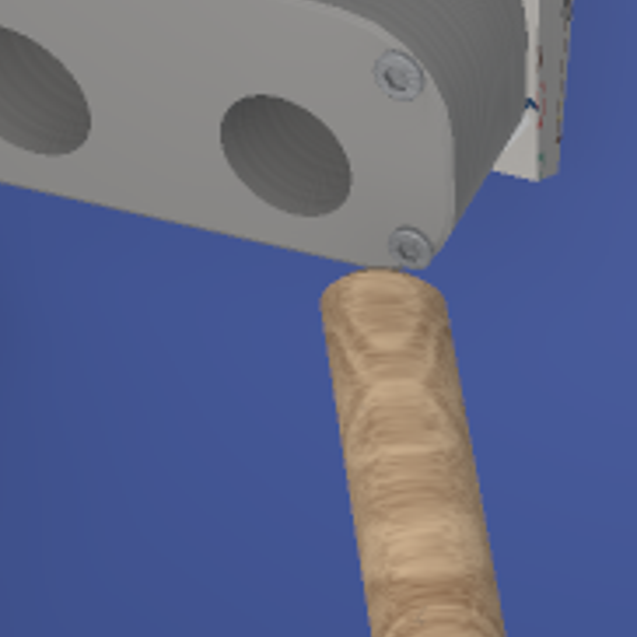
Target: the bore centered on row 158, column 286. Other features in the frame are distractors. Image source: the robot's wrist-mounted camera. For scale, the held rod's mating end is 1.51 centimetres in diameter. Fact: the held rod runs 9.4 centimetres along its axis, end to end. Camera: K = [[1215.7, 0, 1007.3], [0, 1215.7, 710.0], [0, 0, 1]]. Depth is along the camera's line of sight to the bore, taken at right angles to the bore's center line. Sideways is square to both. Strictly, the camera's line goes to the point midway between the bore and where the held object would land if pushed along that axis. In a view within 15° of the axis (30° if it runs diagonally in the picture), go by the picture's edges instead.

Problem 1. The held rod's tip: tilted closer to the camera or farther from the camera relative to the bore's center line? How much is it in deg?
Closer, 10°

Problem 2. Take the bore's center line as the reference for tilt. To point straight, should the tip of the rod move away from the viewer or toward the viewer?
away

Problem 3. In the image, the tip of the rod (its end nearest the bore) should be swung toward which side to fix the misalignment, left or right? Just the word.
right

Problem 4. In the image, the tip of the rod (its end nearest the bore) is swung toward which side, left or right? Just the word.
left

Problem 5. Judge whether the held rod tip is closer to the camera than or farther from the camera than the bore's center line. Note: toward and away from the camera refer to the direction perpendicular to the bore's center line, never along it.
Farther

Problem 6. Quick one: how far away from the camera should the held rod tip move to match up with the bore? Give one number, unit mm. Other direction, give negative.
-2

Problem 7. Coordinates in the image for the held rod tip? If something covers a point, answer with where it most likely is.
(382, 293)

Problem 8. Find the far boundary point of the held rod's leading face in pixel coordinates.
(360, 313)

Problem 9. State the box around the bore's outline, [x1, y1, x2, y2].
[220, 95, 351, 216]

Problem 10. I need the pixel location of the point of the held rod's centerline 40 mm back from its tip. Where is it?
(428, 569)

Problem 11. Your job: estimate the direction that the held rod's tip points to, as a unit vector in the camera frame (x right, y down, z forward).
[-0.25, -0.94, 0.21]

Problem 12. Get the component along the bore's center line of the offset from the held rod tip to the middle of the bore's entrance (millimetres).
9 mm

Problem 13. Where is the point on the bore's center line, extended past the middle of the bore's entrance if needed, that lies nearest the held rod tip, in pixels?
(258, 188)

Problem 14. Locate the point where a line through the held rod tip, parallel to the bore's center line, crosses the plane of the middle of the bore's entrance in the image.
(404, 260)

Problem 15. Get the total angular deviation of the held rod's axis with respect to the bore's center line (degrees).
33°
